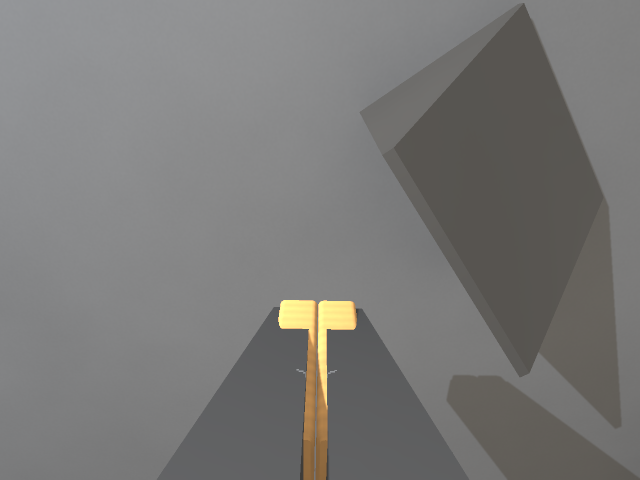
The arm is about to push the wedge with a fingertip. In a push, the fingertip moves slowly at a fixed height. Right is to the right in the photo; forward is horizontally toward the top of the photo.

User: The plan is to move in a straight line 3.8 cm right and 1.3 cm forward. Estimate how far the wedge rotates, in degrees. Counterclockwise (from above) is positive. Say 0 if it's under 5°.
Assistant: 32

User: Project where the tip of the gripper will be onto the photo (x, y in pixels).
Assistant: (526, 266)
